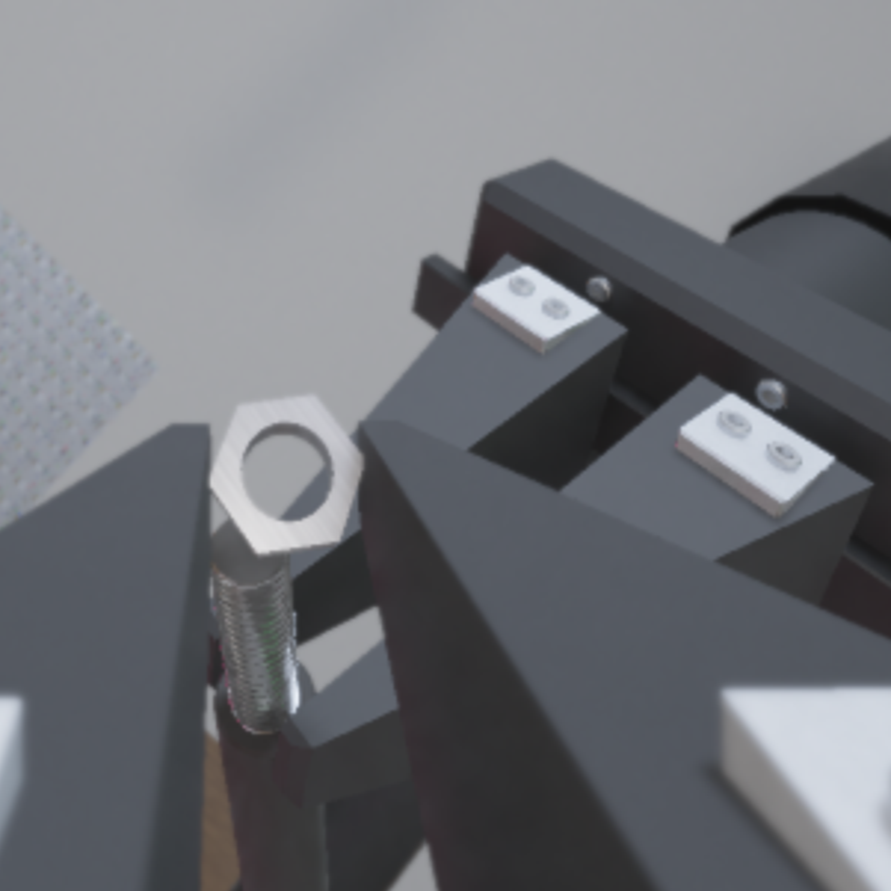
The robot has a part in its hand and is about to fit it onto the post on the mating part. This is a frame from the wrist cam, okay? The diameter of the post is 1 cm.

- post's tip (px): (247, 547)
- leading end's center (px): (284, 480)
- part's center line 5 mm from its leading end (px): (286, 475)
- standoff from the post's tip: 4.0 mm
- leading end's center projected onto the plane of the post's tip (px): (286, 501)

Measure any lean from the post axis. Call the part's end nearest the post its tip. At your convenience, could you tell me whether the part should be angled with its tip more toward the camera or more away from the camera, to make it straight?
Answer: Toward

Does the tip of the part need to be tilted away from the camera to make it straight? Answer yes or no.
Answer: no

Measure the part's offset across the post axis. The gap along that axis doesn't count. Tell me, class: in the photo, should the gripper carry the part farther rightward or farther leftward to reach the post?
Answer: It should carry it farther leftward.

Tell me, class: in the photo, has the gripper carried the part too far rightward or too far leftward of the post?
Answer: It has carried it too far rightward.

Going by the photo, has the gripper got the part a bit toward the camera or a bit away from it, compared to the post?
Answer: A bit away from the camera, 5.6 mm.
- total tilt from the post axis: 30°
